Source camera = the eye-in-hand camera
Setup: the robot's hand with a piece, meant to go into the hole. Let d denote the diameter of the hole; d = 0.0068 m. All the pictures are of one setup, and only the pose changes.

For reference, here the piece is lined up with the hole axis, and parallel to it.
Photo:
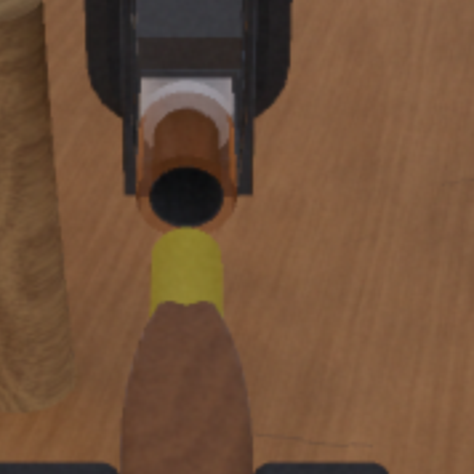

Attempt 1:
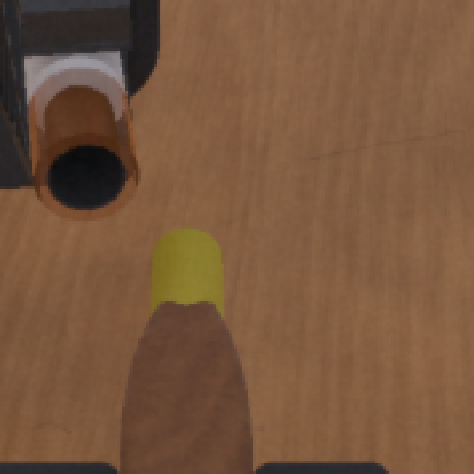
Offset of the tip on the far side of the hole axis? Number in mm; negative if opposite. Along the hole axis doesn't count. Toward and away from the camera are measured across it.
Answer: +7.9

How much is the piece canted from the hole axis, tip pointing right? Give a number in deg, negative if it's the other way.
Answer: +7
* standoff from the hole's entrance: 3.4 mm

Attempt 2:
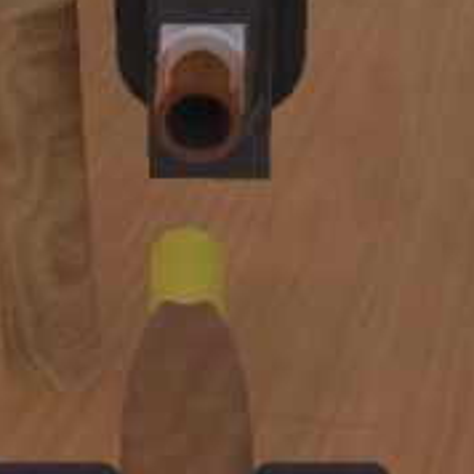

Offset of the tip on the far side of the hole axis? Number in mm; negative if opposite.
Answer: -2.0

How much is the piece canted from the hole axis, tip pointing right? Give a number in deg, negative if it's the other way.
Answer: -2
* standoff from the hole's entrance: 27.9 mm
